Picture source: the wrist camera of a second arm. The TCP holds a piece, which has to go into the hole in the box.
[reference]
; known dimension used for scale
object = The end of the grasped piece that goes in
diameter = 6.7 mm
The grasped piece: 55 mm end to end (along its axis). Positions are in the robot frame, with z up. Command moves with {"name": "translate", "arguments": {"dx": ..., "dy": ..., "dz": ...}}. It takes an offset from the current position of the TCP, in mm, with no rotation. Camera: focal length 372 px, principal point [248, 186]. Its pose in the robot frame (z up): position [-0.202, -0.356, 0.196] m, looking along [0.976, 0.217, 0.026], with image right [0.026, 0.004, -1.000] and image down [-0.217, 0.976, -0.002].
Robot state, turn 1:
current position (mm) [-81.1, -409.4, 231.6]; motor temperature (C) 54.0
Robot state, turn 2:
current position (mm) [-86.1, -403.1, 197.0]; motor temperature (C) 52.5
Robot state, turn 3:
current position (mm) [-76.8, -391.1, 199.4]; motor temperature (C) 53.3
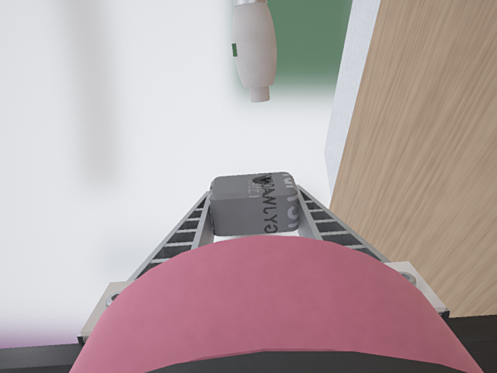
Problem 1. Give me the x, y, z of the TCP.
[-76.8, -391.1, 199.4]
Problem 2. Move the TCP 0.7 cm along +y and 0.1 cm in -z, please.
{"name": "translate", "arguments": {"dx": 0.0, "dy": 7.0, "dz": -1.0}}
